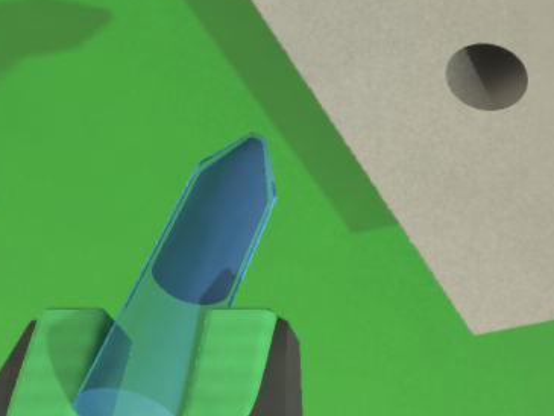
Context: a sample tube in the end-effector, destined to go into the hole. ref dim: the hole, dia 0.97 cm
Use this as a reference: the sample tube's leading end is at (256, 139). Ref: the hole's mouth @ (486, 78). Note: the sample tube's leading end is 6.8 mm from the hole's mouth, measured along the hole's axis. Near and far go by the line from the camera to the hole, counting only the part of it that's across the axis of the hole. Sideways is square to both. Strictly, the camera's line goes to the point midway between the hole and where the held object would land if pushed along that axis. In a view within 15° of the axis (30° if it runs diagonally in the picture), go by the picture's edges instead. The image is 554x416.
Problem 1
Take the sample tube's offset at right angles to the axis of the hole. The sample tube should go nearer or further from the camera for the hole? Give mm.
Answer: Nearer, 13.6 mm.
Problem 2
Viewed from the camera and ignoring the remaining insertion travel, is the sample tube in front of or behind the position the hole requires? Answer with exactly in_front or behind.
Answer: behind
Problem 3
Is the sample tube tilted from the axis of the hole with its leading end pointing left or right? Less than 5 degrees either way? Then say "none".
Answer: none
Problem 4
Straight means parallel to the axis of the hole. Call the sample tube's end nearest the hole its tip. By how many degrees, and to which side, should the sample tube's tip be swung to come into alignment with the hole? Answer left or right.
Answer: 1.8 degrees, left
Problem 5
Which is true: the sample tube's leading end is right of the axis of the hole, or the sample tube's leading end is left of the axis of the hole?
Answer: left
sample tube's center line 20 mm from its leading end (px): (198, 263)
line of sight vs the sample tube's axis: 44.3 degrees
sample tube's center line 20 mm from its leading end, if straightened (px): (205, 265)
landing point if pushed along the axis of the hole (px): (271, 103)
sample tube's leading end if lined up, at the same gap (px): (480, 114)
